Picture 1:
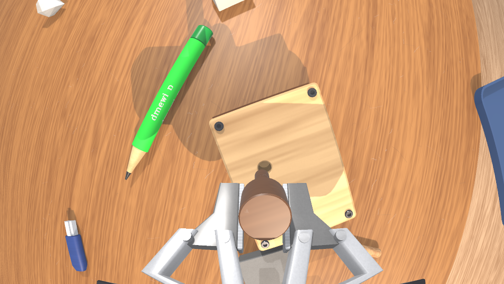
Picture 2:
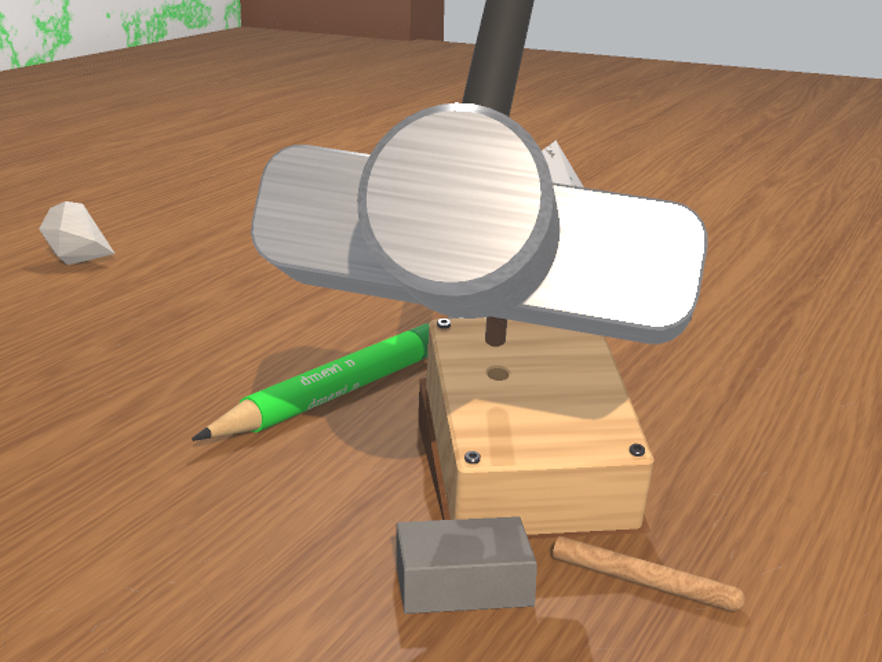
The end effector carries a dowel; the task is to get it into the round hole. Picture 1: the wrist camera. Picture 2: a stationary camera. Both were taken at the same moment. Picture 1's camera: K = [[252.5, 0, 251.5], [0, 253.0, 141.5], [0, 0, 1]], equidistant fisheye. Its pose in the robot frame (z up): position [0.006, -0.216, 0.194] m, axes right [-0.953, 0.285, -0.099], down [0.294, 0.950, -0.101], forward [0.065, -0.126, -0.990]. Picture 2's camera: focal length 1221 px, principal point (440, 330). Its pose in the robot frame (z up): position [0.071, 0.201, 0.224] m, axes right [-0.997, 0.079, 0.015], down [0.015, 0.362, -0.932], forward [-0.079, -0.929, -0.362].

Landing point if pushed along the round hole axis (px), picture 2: (492, 373)
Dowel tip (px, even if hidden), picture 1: (261, 175)
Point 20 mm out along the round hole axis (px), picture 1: (266, 176)
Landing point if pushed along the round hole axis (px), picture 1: (261, 169)
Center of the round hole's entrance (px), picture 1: (264, 168)
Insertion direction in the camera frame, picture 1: [0.02, -0.12, 0.99]
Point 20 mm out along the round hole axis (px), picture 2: (502, 329)
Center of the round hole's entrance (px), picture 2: (498, 372)
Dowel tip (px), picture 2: (495, 342)
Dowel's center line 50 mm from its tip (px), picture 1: (265, 217)
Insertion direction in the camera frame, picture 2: [-0.04, 0.82, 0.57]
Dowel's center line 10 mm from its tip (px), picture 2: (496, 320)
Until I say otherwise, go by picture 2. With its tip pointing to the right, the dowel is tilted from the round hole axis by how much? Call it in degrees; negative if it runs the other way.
0
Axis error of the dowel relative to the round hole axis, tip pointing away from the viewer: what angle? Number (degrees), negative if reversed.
+2
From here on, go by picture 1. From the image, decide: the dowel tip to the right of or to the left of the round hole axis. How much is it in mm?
Left, 2.1 mm
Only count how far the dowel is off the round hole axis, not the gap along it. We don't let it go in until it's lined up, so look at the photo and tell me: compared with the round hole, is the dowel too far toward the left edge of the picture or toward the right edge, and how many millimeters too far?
Toward the left edge, 2.1 mm
